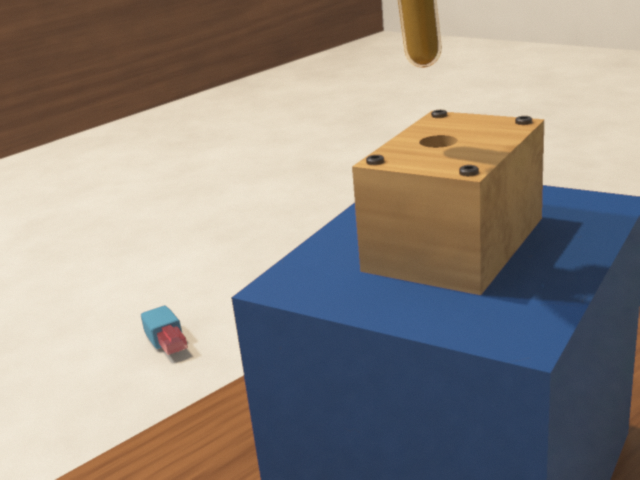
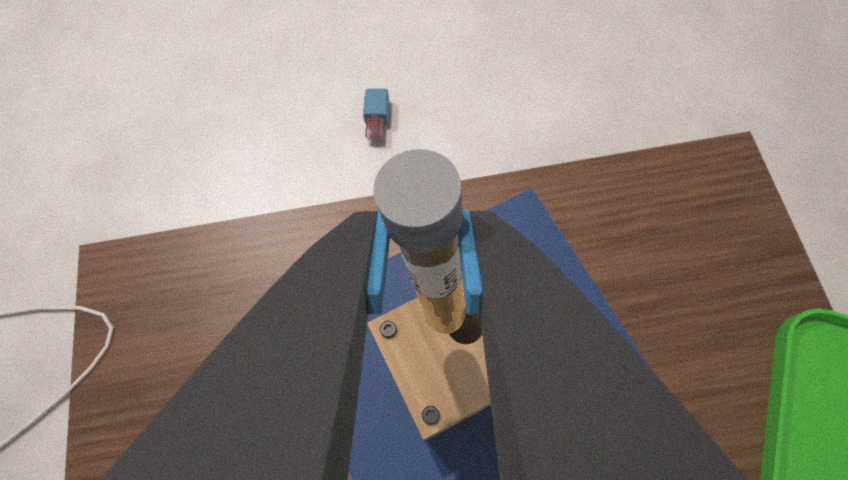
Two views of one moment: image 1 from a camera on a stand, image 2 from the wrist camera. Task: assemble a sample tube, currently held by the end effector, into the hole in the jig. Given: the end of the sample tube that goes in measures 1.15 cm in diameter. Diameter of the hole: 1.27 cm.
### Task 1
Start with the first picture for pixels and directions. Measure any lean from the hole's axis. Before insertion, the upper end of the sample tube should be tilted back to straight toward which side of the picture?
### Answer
Right
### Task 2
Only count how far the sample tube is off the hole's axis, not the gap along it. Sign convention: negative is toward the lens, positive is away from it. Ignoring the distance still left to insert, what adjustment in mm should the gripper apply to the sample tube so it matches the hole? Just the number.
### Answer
7
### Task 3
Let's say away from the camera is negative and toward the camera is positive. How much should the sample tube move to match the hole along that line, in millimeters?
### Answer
-7 mm
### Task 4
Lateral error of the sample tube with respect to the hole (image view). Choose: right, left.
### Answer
Left
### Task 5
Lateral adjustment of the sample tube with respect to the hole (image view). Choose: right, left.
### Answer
Right
